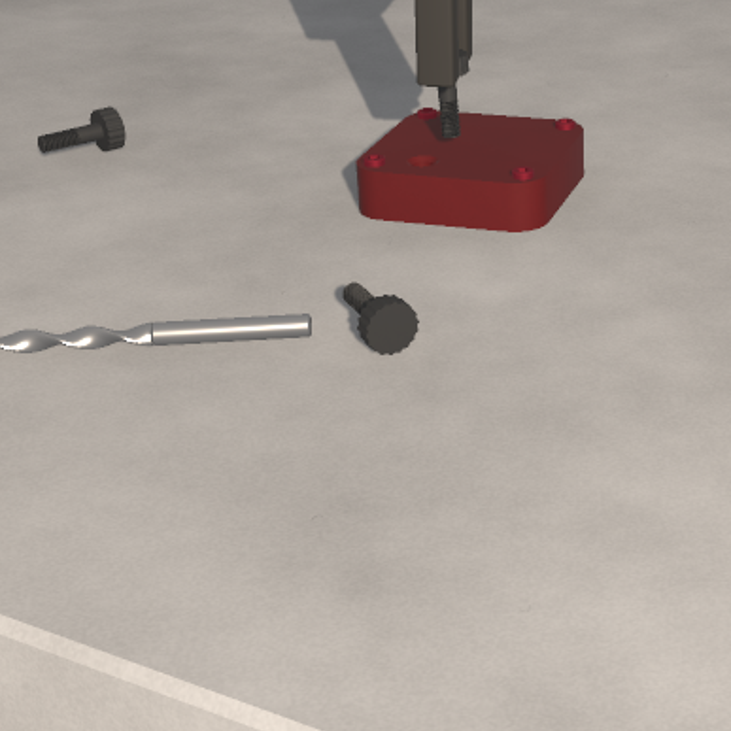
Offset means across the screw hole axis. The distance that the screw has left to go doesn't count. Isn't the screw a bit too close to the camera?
No
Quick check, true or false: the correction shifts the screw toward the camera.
True
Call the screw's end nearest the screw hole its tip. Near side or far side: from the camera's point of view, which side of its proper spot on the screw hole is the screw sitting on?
Far side
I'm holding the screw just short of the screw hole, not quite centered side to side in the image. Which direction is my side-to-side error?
Rightward.
